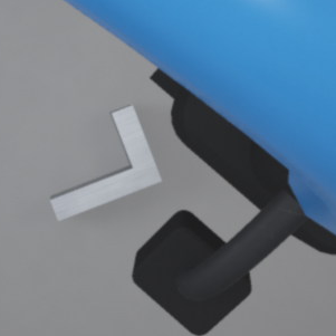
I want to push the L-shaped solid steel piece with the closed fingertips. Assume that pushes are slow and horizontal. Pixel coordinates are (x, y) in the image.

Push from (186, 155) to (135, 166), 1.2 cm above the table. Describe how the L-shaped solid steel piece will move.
It slides along with almost no turn.

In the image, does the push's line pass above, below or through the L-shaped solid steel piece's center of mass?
Through it

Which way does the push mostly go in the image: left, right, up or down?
left
